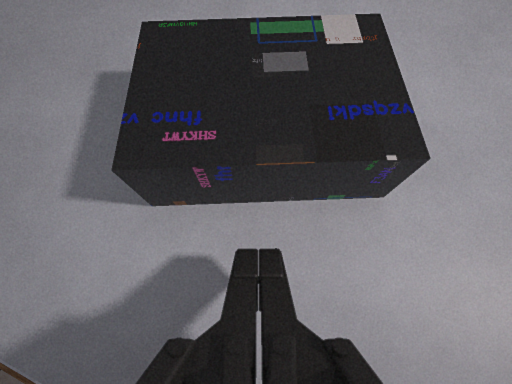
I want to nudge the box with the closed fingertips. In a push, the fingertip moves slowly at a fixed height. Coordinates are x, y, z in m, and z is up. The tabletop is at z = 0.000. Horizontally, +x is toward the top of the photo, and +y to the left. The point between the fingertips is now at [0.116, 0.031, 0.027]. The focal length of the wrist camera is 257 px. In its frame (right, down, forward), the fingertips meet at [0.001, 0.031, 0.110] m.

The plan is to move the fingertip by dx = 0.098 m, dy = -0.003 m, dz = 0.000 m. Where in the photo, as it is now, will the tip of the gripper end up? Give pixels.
[263, 89]

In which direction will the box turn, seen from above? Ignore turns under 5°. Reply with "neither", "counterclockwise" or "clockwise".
neither

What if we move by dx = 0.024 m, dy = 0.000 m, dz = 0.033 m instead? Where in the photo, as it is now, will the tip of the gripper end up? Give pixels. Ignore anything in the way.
[258, 182]

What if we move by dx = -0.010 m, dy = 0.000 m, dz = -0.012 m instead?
[258, 291]
